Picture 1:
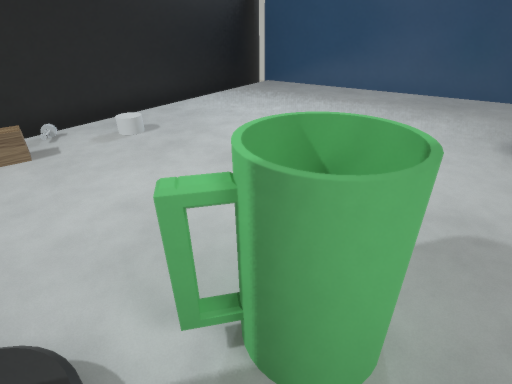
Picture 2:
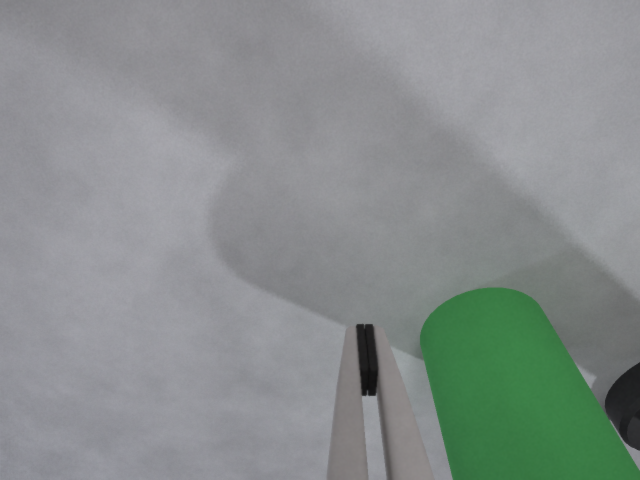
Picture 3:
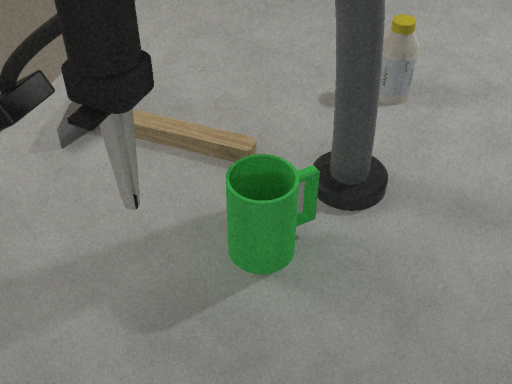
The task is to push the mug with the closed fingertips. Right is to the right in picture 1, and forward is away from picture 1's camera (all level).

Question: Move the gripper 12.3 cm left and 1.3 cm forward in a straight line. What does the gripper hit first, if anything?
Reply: The mug
